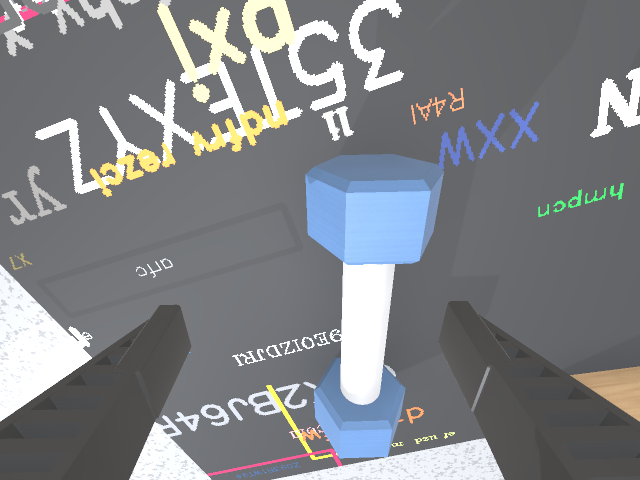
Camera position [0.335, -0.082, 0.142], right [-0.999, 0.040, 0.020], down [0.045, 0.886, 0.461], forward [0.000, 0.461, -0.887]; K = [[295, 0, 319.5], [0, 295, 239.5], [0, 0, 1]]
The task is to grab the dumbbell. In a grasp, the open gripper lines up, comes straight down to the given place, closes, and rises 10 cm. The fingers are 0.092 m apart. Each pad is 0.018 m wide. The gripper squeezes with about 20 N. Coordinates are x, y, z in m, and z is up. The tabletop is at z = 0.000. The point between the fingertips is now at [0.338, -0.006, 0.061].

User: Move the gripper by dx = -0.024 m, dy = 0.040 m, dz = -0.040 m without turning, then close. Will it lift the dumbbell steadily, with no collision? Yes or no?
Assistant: Yes

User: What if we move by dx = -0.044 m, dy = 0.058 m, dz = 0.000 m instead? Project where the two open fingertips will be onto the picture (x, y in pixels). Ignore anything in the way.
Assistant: [317, 419] and [520, 415]

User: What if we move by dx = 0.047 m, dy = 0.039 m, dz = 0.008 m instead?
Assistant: [85, 419] and [317, 414]
